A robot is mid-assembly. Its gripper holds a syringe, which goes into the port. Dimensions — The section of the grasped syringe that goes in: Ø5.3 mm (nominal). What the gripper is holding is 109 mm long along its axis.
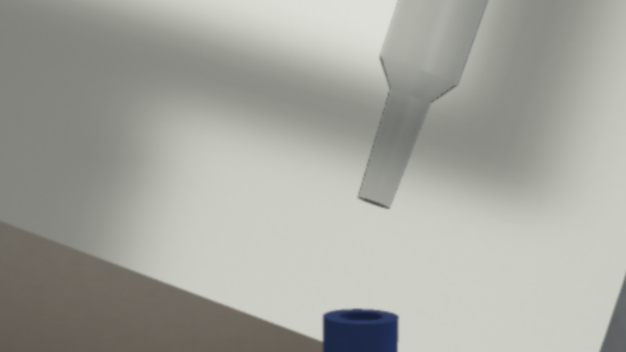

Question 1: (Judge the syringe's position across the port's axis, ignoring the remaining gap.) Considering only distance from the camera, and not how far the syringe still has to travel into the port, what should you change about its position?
Move it farther from the camera
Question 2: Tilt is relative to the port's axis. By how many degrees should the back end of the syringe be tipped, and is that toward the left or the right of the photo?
18°, toward the left.
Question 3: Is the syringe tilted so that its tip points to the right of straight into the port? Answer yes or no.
no
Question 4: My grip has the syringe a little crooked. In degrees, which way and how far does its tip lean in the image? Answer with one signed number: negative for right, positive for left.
18°
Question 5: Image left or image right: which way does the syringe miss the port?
Image right
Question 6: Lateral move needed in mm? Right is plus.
-1.3 mm
